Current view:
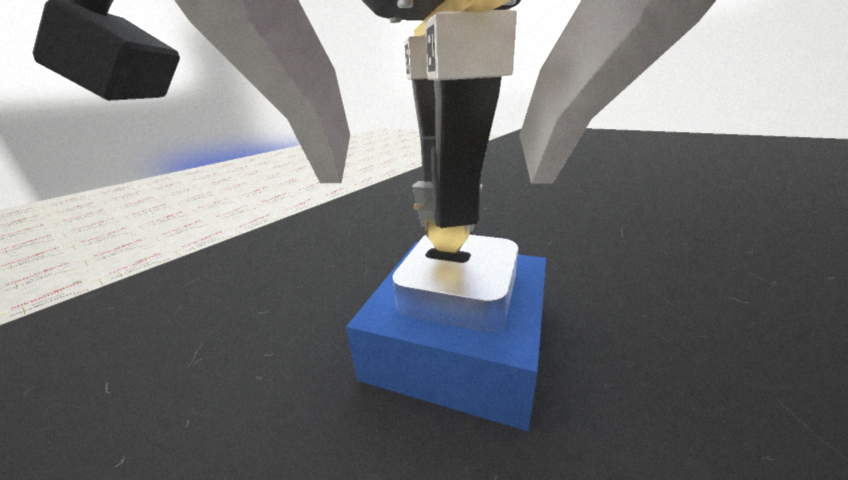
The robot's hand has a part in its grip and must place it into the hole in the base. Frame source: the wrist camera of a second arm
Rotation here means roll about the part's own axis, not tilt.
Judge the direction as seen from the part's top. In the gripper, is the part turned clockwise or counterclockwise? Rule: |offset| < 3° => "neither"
Clockwise
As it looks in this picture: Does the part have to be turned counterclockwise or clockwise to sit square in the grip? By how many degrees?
30° counterclockwise
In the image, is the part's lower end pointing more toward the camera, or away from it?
Away
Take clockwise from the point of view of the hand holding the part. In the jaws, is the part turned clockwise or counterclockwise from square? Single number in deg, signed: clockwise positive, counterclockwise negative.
30
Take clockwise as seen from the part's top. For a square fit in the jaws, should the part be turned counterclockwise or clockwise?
Counterclockwise
